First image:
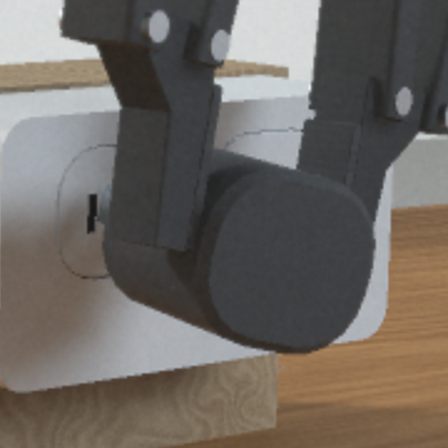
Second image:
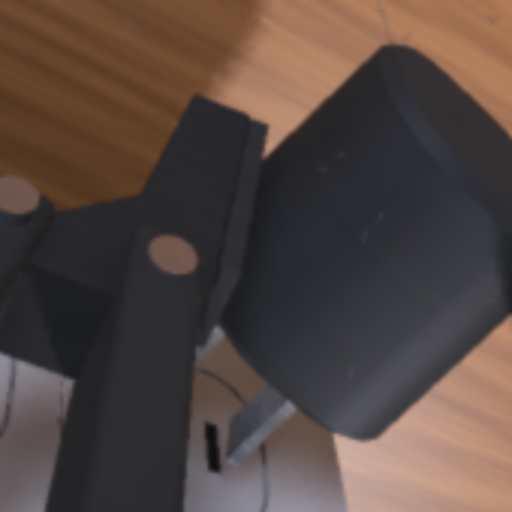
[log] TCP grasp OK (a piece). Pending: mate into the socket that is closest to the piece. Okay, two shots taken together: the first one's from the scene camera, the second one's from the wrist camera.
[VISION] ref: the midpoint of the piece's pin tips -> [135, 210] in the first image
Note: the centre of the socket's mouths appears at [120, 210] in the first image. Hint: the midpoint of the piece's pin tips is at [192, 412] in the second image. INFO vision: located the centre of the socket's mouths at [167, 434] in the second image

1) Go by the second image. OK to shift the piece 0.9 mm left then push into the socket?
No. Swing the piece's rear end 10 degrees left and 7 degrees to the near side, pivoting on its tip. Roll it 14 degrees counterclockwise, as seen from its rear end. Then make that move, and slide it straight in.
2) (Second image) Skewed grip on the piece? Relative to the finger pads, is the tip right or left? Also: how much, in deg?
left, 22 degrees
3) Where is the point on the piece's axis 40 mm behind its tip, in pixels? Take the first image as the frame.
[262, 254]
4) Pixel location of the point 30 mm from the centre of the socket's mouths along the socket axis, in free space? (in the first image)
[244, 236]
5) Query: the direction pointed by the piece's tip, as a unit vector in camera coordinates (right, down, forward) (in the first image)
[-0.35, -0.14, 0.93]
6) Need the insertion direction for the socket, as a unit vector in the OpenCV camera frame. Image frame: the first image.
[-0.54, -0.12, 0.83]
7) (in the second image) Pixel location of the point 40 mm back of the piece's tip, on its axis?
[430, 188]
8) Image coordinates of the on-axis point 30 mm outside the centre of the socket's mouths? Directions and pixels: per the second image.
[302, 248]
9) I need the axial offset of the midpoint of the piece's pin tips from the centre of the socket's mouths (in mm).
4.5 mm
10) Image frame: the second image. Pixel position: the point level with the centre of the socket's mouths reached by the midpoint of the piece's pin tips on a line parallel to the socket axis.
[172, 440]
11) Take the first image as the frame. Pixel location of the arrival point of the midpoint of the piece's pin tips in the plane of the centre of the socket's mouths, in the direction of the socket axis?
[118, 206]
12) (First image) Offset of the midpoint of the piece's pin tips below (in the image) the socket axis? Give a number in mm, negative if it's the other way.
-0.5
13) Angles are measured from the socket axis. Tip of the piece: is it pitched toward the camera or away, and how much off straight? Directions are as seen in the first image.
Away, 12°
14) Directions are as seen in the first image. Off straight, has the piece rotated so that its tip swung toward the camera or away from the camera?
Away from the camera
